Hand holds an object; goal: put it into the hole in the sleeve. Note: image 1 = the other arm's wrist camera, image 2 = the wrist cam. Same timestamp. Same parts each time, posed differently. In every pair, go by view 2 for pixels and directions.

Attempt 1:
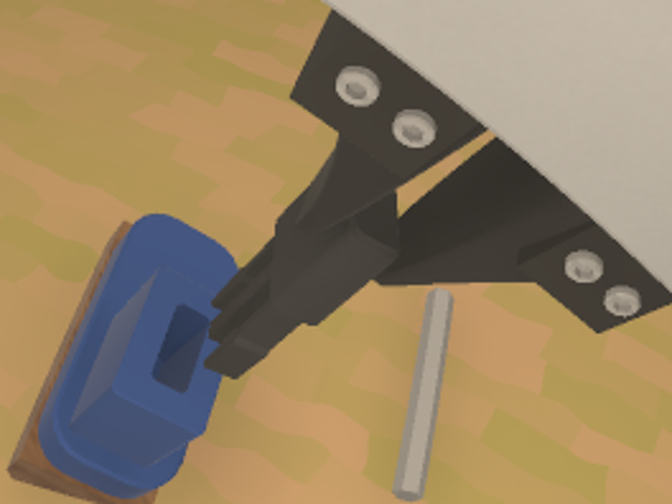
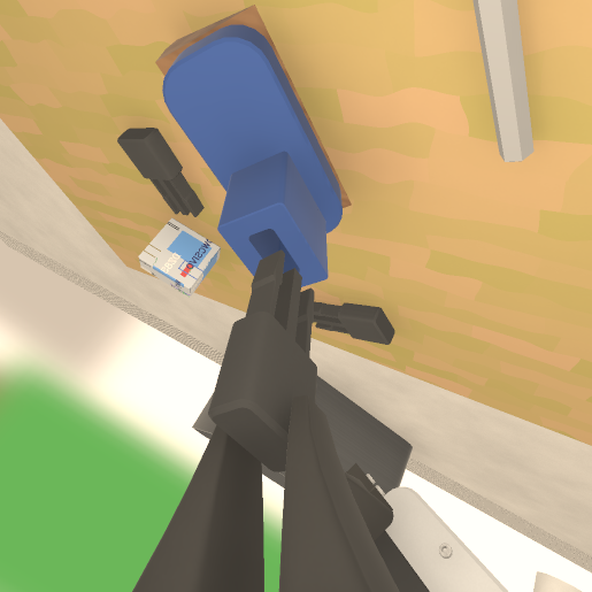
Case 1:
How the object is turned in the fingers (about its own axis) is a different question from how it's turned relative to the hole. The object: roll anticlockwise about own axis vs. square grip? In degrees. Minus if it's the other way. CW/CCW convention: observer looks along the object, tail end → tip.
10.3

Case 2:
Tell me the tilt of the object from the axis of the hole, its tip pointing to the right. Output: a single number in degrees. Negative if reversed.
3.8

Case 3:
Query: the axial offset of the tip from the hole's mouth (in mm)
10.8 mm

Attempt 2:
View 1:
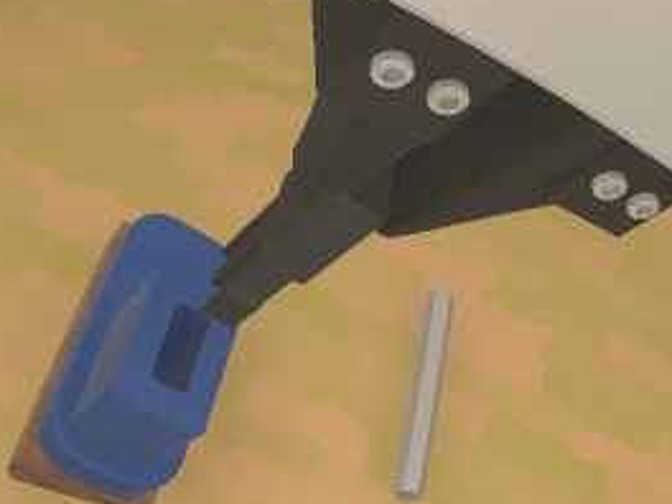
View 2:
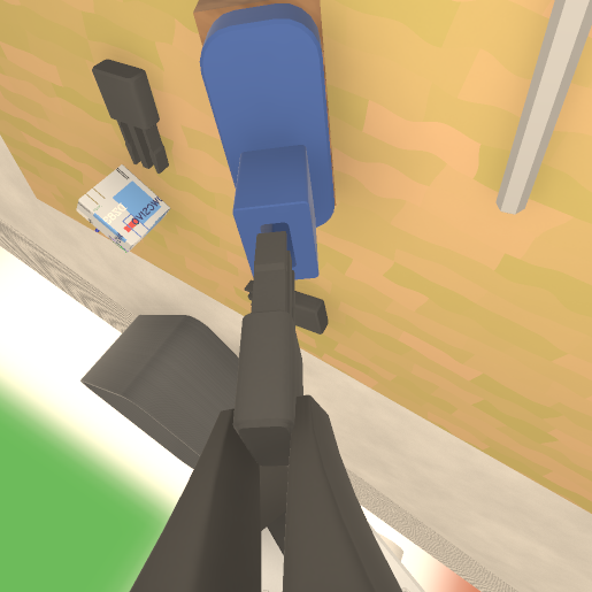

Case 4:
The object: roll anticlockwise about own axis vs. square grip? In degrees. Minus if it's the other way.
-15.4

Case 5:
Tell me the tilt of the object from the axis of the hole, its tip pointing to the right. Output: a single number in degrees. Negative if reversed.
0.0

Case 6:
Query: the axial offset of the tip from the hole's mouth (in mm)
12.8 mm

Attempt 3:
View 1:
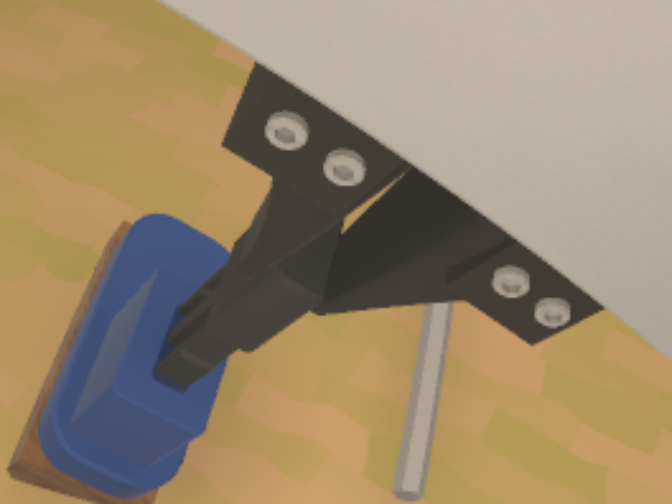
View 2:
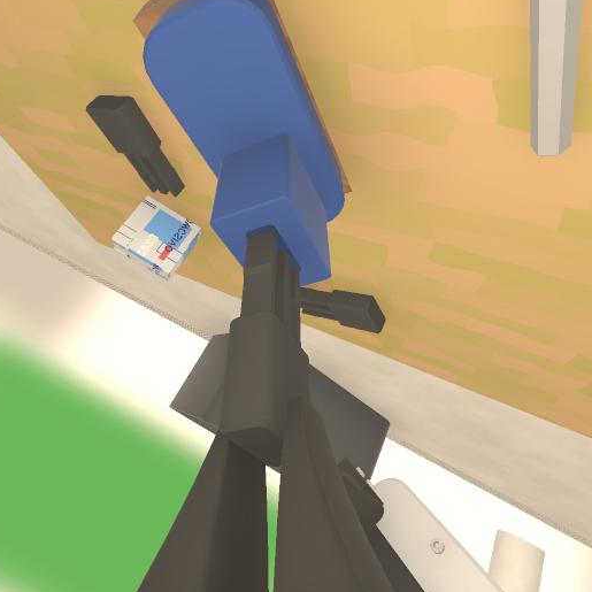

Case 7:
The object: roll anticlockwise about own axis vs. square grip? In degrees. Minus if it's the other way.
0.0

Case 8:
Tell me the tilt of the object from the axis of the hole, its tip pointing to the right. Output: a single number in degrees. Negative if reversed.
0.0

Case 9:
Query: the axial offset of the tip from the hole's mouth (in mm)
1.1 mm

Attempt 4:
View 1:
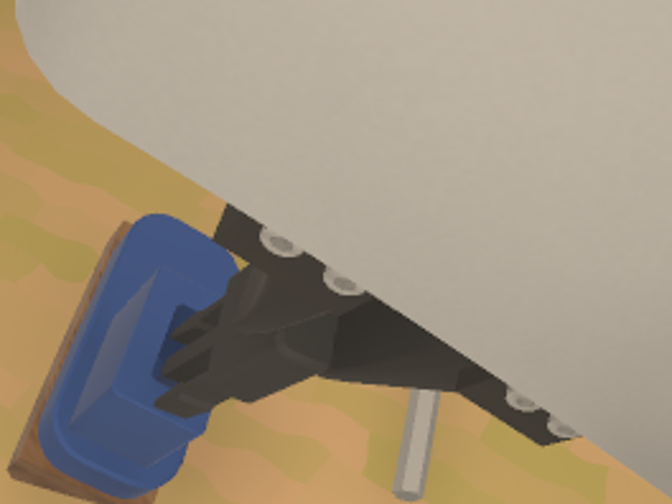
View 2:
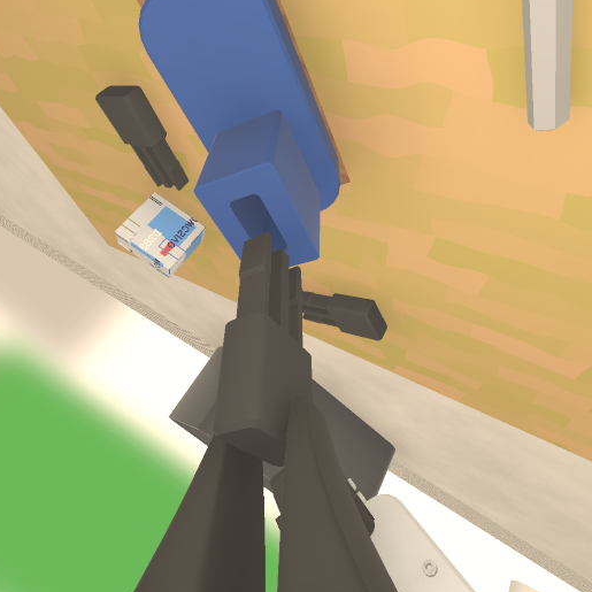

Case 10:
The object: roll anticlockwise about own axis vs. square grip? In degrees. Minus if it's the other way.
7.3

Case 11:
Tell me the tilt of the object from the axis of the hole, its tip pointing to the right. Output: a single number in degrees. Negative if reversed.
-4.2

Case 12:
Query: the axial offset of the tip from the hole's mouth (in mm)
3.4 mm

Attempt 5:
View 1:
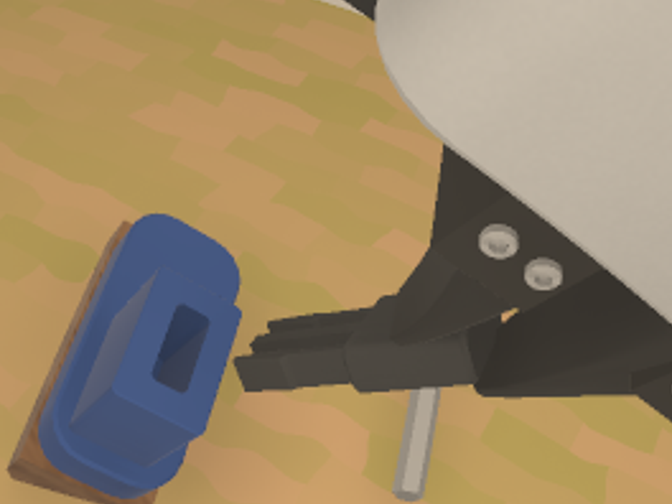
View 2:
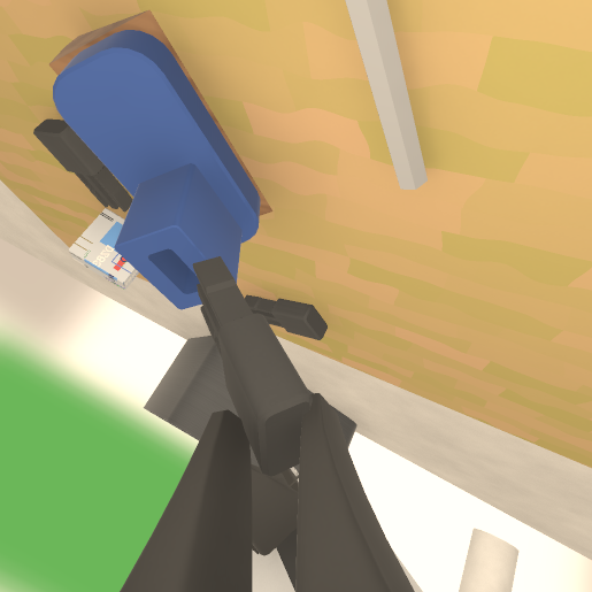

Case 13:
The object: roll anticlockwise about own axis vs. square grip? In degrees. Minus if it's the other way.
-26.0

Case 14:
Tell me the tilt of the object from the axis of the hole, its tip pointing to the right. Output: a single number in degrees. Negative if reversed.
-21.4

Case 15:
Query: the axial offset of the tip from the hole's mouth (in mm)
9.6 mm
